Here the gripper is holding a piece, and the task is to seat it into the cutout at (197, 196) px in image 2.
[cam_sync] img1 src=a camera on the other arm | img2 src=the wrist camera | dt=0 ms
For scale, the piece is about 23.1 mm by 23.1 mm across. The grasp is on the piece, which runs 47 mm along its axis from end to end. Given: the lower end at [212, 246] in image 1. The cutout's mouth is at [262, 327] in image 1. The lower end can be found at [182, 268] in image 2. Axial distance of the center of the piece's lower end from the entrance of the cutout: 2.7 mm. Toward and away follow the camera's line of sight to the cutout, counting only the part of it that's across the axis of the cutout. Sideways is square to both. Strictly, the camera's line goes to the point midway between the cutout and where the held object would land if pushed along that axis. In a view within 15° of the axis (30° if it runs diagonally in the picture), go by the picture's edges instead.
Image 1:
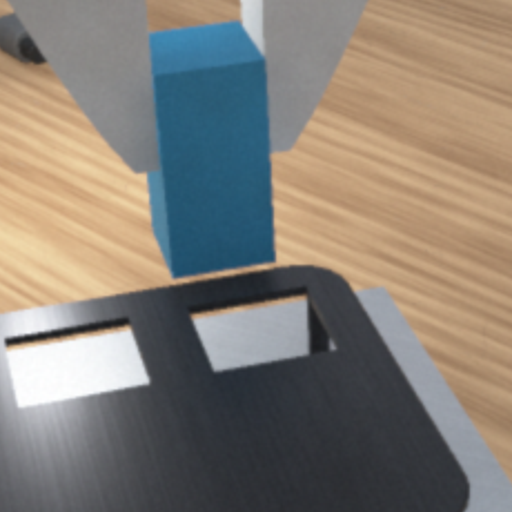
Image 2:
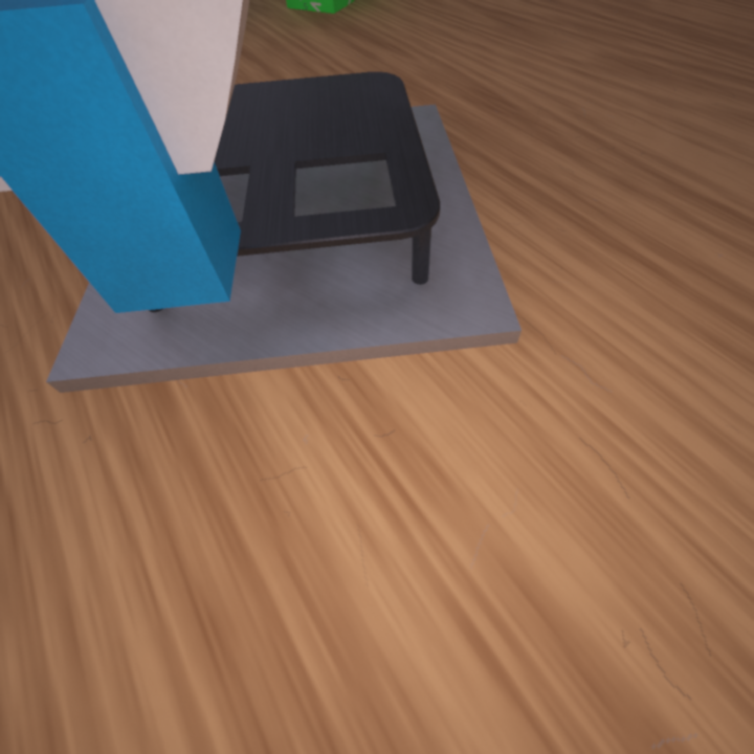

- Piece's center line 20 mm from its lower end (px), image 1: [206, 165]
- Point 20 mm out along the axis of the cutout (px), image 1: [257, 242]
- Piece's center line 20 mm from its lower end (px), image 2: [133, 182]
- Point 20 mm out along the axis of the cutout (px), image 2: [161, 116]
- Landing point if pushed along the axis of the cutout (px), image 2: [188, 278]
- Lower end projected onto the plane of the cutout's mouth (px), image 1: [213, 256]
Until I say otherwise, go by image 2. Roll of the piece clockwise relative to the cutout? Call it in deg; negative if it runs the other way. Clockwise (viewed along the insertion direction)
0
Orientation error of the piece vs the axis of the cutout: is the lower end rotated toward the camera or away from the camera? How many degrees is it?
0°
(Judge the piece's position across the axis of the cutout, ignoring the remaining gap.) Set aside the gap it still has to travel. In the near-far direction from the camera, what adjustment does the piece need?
Move it farther from the camera.
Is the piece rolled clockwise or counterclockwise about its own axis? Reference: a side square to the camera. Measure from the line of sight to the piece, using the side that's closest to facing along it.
Clockwise
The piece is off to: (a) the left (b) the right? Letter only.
a
